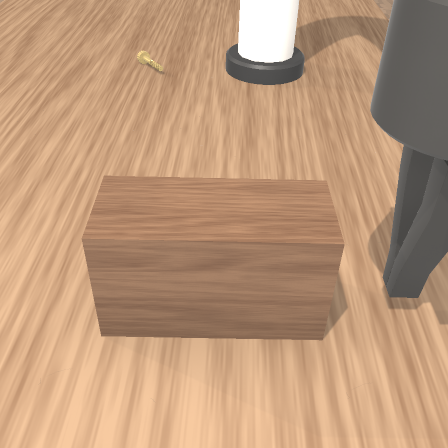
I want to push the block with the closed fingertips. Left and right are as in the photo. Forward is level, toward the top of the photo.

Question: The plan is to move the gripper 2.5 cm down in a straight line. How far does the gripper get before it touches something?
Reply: About 1.6 cm
